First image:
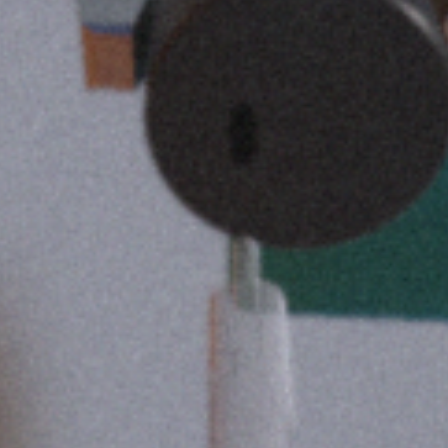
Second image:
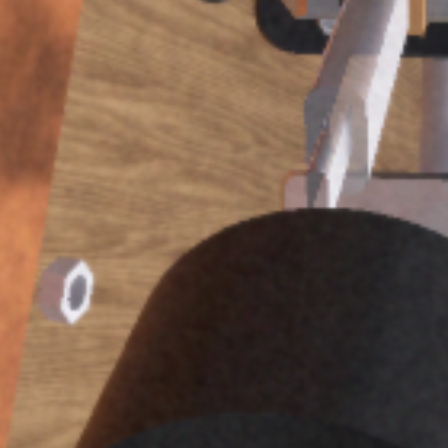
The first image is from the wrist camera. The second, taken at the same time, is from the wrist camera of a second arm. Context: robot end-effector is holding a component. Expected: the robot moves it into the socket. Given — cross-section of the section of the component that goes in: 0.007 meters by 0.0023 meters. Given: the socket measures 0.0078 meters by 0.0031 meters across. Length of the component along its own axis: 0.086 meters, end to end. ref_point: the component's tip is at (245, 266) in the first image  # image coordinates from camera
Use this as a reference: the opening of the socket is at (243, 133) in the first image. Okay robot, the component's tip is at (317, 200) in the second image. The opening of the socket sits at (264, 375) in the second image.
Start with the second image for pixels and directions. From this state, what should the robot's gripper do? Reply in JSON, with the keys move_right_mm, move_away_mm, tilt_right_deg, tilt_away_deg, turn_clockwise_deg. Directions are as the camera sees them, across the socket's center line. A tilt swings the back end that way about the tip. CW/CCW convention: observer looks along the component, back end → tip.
{"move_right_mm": 0.3, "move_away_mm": 0.1, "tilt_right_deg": 0, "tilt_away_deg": 0, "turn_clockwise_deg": 0}
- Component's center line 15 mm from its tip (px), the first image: (248, 356)
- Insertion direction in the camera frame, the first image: [0.02, -0.48, 0.88]
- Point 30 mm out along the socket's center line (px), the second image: (323, 190)
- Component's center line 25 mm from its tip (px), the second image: (352, 92)
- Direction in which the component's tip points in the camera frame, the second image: [-0.19, 0.34, -0.92]
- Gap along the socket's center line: 27.7 mm
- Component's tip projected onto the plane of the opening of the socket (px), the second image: (261, 373)
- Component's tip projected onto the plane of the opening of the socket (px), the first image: (241, 135)
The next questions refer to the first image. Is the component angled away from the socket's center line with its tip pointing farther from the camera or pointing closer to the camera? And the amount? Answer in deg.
0 deg
